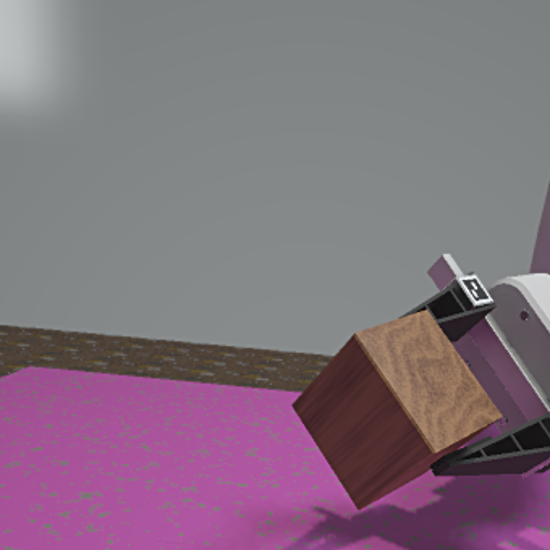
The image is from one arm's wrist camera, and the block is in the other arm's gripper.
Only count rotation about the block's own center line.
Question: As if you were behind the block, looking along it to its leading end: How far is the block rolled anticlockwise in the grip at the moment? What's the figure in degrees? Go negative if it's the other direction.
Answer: 0
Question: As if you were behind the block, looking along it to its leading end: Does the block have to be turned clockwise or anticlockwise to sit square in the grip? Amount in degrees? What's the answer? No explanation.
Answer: 0°
